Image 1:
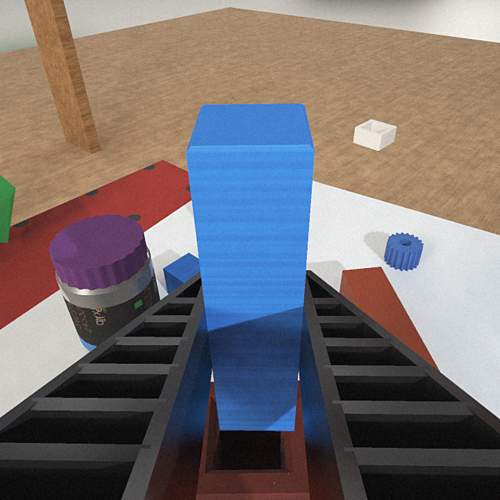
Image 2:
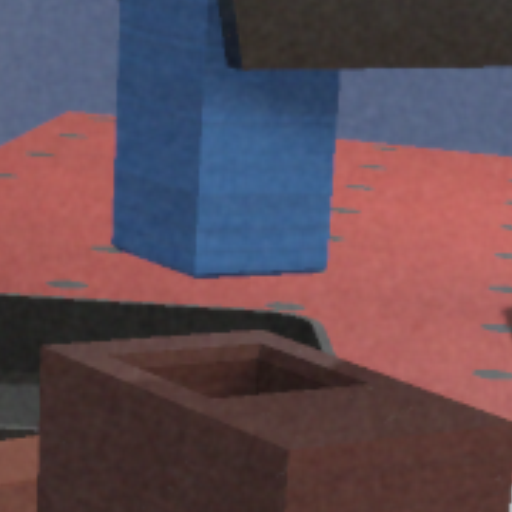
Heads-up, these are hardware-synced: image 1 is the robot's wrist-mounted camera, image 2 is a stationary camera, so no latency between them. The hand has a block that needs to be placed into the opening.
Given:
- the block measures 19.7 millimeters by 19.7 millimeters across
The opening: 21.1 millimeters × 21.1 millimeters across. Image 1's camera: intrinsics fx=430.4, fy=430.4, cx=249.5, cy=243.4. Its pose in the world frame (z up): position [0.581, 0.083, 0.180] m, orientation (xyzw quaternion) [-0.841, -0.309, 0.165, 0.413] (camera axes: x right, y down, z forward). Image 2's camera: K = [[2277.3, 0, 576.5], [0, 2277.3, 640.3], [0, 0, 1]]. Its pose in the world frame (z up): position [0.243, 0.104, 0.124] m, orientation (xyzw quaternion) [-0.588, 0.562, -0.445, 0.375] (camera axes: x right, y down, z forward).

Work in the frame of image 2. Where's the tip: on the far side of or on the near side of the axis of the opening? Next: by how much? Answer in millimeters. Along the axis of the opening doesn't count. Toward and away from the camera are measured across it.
Far side, 1 mm

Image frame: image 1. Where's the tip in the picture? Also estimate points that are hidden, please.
(257, 399)

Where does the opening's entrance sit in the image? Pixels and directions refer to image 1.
(248, 431)

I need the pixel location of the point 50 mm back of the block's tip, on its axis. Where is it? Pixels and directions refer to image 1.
(254, 263)

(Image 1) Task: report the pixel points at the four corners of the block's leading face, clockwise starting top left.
(227, 371), (287, 372), (291, 429), (223, 428)

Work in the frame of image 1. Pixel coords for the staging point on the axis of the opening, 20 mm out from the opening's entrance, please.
(247, 391)

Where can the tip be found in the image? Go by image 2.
(218, 262)

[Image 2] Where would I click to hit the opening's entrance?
(238, 369)

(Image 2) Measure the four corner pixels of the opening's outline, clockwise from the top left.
(123, 356), (258, 346), (353, 382), (216, 394)

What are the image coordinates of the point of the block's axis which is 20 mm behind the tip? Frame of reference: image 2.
(227, 102)

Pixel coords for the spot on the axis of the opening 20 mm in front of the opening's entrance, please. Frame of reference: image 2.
(246, 214)

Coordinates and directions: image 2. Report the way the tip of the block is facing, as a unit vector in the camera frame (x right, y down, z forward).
[-0.10, 0.94, 0.32]

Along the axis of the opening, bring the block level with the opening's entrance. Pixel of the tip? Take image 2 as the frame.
(213, 365)

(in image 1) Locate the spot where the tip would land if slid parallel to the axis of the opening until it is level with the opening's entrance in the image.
(257, 424)

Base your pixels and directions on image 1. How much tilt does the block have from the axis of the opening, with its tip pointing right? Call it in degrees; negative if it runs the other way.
0.0

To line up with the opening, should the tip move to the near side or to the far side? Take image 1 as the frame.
Near side

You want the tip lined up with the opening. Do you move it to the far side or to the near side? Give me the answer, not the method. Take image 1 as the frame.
Near side

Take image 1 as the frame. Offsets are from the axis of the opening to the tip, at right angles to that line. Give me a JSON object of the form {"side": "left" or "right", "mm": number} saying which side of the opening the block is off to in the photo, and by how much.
{"side": "right", "mm": 3}
